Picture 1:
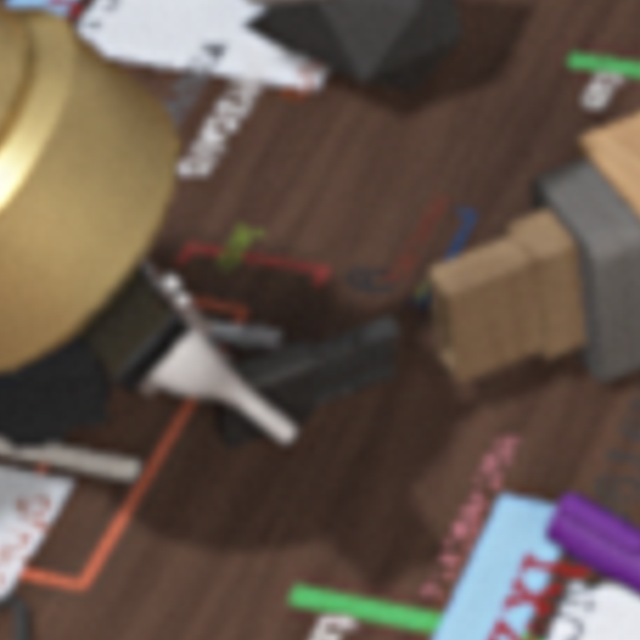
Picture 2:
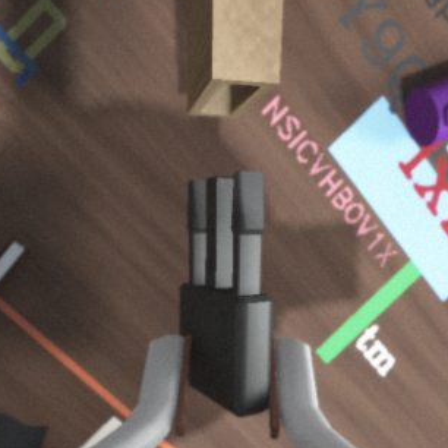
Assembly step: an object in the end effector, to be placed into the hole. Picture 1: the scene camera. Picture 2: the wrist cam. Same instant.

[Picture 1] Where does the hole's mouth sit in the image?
(444, 326)
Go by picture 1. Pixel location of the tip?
(393, 346)
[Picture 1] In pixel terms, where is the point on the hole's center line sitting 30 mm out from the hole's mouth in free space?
(330, 372)
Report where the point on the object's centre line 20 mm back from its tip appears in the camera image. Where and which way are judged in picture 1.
(316, 375)
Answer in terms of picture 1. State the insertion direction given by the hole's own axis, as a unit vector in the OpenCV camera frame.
[0.87, -0.37, 0.34]
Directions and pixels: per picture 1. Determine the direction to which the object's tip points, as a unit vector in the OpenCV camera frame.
[0.87, -0.35, 0.36]
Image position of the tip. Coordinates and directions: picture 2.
(222, 177)
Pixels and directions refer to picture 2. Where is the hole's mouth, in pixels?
(226, 101)
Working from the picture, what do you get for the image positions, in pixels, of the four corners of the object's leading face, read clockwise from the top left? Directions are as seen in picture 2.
(187, 180), (239, 170), (264, 172), (209, 181)
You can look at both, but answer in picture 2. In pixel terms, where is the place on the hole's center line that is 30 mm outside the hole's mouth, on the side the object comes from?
(223, 263)
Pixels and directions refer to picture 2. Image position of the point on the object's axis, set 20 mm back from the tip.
(221, 280)
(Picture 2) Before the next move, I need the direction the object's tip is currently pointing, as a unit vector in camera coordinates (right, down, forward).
[0.01, -0.98, -0.22]
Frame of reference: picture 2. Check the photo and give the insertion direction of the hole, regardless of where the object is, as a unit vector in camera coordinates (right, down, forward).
[0.01, -0.97, -0.25]
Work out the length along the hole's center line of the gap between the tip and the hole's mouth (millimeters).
13.4
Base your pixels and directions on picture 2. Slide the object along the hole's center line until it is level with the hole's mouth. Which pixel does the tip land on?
(224, 101)
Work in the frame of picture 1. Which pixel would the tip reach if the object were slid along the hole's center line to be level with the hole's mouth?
(443, 325)
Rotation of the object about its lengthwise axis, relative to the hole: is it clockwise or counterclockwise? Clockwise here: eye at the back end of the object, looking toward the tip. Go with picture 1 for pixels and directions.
clockwise
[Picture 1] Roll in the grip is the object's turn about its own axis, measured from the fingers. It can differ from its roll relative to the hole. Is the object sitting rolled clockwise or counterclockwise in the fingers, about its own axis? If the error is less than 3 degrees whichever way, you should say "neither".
clockwise
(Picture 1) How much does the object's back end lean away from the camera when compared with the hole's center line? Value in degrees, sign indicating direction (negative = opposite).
-1
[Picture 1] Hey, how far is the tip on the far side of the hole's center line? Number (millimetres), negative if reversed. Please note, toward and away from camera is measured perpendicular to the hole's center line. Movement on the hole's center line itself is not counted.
+0.5
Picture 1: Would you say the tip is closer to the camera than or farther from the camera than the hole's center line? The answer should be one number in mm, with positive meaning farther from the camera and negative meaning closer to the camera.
+0.5
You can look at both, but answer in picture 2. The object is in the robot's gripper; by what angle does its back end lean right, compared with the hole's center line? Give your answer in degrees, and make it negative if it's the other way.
0
